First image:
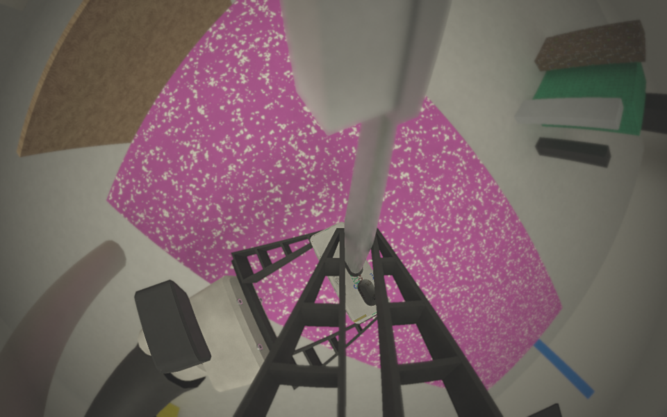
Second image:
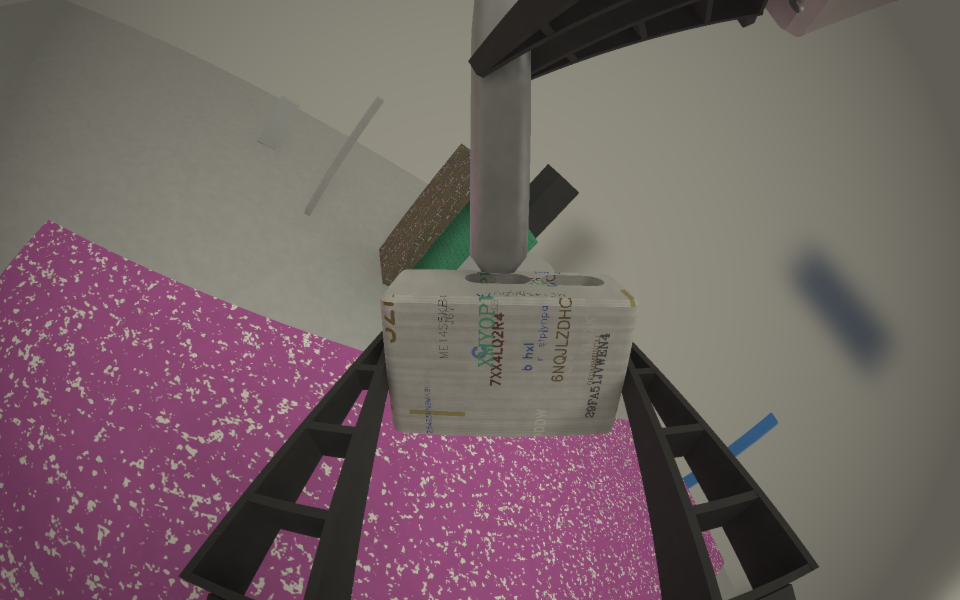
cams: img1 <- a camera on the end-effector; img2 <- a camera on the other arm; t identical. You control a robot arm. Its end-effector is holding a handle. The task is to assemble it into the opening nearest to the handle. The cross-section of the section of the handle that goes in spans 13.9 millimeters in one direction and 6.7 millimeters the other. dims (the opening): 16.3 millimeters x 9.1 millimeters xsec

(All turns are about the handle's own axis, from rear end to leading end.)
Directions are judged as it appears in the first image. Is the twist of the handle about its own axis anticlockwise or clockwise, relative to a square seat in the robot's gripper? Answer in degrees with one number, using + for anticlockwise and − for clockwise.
28.3
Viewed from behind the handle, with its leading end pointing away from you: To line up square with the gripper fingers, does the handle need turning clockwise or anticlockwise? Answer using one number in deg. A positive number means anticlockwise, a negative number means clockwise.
-28.3
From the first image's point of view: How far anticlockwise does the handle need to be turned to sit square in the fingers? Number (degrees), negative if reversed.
-28.3
